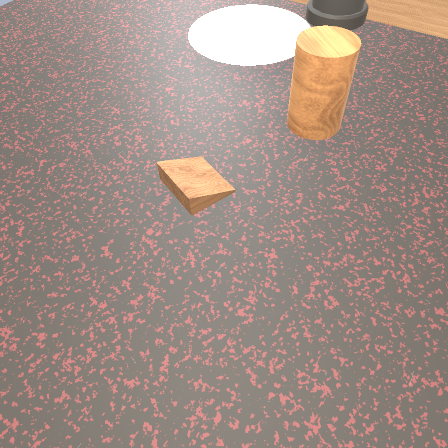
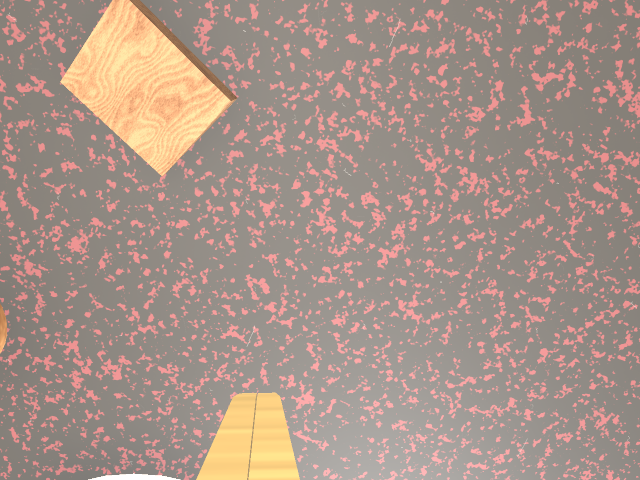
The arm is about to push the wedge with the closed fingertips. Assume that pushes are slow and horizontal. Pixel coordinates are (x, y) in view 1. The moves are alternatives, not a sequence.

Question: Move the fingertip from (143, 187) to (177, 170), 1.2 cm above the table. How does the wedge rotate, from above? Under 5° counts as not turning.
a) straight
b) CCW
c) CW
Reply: c

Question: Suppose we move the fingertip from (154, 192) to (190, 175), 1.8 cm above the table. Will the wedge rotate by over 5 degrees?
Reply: No

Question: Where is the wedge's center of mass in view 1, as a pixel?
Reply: (190, 182)

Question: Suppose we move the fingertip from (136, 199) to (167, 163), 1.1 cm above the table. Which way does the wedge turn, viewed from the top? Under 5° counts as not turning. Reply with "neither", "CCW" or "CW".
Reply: CW
